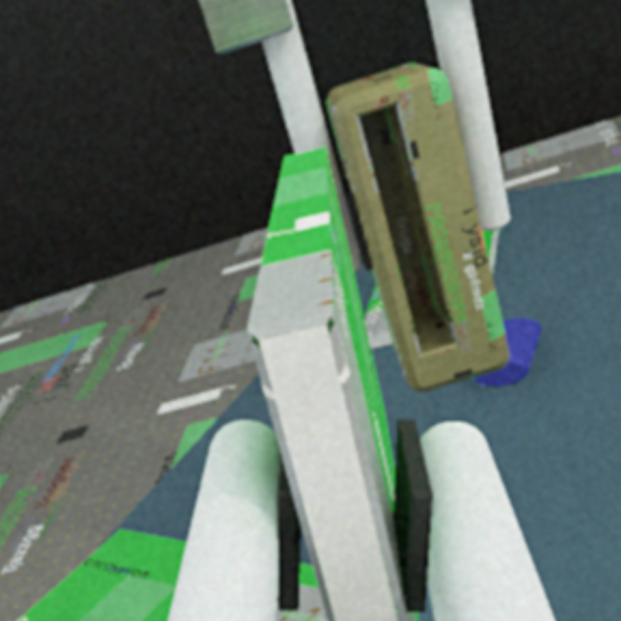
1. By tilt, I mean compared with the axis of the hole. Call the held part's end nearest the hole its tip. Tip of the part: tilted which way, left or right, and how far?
2° to the right
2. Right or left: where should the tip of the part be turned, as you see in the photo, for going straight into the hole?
left
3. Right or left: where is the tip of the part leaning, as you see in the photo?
right
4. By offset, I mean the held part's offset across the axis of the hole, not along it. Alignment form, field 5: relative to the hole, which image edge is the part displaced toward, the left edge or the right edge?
Left edge
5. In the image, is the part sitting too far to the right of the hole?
No
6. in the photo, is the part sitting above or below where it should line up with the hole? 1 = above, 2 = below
2
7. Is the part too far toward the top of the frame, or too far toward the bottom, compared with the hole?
Too far toward the bottom
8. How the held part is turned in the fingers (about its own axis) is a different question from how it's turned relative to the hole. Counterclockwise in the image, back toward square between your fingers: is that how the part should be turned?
No
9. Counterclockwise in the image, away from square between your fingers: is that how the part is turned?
Yes
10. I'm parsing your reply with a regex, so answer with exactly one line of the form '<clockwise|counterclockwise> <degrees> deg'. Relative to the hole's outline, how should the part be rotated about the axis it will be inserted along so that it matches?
counterclockwise 3 deg
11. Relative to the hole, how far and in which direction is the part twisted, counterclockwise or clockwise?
It's twisted 3° clockwise.
